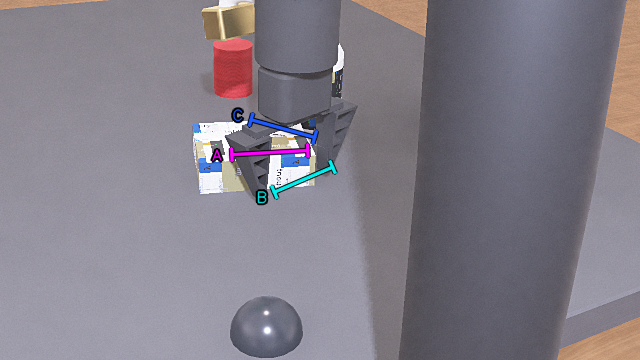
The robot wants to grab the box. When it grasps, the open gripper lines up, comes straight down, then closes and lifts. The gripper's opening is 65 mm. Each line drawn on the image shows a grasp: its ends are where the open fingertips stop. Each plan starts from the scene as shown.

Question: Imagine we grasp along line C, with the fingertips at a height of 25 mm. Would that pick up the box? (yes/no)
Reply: no

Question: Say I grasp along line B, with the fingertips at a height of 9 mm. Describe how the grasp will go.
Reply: It slips out as the fingers close.
